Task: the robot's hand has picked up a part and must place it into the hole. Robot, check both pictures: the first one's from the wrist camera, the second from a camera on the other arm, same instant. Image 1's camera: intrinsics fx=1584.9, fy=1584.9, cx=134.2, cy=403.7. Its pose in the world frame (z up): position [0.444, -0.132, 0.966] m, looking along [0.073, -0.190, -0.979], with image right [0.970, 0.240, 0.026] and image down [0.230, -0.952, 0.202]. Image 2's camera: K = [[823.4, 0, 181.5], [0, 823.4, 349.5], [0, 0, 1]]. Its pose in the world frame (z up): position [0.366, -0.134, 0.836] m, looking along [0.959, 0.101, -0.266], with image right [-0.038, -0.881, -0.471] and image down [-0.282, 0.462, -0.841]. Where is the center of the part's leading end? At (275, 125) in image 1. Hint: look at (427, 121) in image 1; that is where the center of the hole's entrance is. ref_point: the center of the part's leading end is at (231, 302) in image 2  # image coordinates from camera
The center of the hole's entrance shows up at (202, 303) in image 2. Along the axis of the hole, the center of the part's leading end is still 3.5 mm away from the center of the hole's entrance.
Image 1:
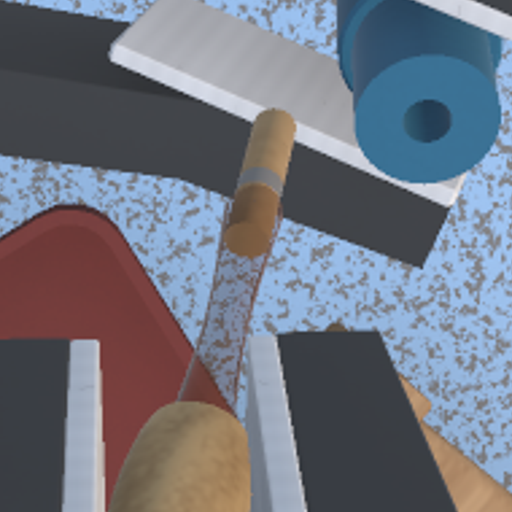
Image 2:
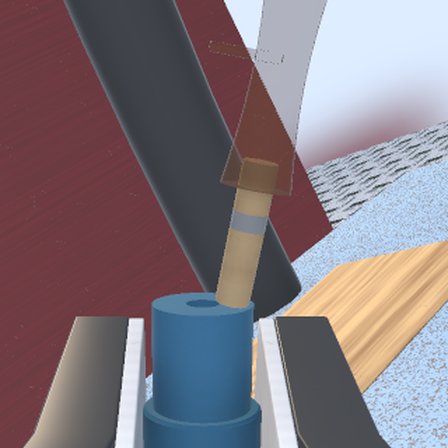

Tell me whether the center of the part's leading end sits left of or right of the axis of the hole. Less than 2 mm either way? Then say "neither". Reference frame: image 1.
left
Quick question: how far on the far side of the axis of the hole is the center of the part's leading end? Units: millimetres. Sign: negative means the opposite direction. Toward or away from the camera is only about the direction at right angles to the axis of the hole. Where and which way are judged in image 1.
-2.4
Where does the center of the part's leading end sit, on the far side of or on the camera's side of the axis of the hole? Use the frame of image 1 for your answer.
camera's side
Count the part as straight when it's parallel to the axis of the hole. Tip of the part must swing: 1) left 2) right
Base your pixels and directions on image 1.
1
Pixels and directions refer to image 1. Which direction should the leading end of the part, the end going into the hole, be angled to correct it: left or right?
left
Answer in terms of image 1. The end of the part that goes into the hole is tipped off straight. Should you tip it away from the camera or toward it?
away
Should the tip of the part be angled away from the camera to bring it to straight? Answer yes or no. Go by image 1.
yes
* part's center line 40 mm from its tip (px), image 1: (199, 430)
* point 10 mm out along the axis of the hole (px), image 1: (432, 173)
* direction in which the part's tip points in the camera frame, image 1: [0.21, -0.72, 0.66]
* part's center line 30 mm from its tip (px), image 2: (286, 40)
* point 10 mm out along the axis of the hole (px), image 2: (203, 231)
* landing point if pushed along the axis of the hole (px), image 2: (231, 330)
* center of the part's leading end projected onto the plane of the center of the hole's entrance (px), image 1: (276, 107)
